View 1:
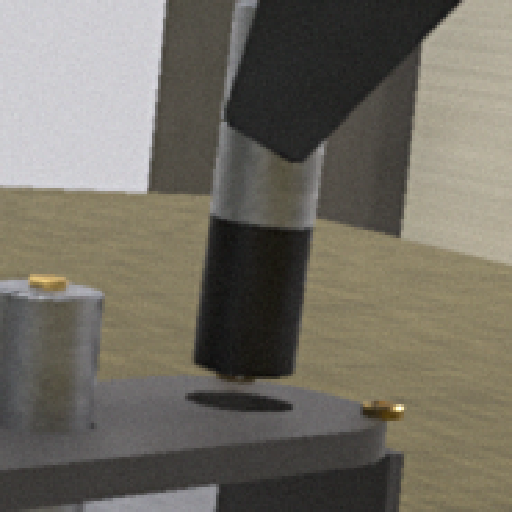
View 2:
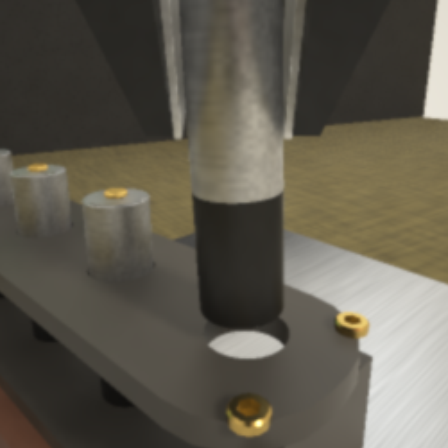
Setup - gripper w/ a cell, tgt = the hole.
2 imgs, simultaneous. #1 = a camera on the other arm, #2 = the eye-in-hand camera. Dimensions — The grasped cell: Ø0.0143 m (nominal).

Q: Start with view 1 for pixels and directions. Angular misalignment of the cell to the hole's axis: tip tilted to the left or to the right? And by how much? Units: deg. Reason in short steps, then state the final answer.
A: Tip at (243, 368)
20 mm back along its center line: (261, 225)
If it were straight, that would be at (257, 224)
The difference has a component of 3.4 px to the right
At about 7.33 px/mm, that's 3.4 / 7.33 = 0.5 mm
Its top leans asin(0.5 / 20) = 1° that way, so its tip points to the left
Answer: Left, 1°
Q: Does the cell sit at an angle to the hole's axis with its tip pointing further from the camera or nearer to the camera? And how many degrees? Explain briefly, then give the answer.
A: If it were straight, the cell would be seen about 81° from end-on
It's seen about 79° from end-on
Its top leans 81 - 79 = 2° nearer to the camera, so its tip points further from the camera
Answer: Further, 2°
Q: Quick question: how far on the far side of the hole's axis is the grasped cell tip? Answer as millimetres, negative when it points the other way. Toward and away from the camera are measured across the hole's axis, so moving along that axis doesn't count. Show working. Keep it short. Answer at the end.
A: View 1: tip at (243, 368), hole at (239, 401)
View 2: tip at (241, 306), hole at (246, 330)
Let g be the gap along the axis, d the offset away from view 1's camera, and s the offset to the right in view 1
s ≈ 0.0 mm
In view 1 it looks 4.6 mm out along the axis: 0.98 g + 0.18 d = 4.6
In view 2 it looks -0.8 mm across the axis (right is positive): 1.0 d + 0.03 s = -0.8
Solving: g = 4.8 mm, d = -0.8 mm
Answer: -0.8
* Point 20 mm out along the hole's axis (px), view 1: (253, 258)
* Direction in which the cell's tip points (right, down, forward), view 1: [-0.13, 0.98, 0.14]
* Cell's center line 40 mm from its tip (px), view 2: (232, 60)
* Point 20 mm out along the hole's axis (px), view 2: (247, 222)
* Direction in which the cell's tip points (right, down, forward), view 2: [0.04, 0.95, 0.30]
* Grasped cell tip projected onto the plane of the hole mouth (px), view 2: (241, 330)
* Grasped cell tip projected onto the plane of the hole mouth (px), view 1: (239, 402)
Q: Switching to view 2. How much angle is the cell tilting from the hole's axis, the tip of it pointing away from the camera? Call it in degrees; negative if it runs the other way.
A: +1
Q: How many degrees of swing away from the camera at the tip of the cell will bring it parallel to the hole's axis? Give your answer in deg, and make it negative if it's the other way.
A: -1
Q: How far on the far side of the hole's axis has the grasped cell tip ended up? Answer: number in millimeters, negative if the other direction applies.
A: -0.1
